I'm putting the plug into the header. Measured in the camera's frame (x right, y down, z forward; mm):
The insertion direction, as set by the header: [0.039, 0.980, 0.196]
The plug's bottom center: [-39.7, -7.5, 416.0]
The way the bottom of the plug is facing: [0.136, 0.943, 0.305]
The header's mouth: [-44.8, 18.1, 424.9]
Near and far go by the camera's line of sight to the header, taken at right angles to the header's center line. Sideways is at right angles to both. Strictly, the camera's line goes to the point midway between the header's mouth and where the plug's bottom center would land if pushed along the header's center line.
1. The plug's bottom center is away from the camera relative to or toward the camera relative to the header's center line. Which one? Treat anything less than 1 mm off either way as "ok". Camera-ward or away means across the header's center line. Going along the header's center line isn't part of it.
toward

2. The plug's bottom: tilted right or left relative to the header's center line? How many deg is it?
right, 6°

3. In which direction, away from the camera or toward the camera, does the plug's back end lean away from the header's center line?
toward

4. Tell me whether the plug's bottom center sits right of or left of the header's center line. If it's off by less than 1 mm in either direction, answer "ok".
right
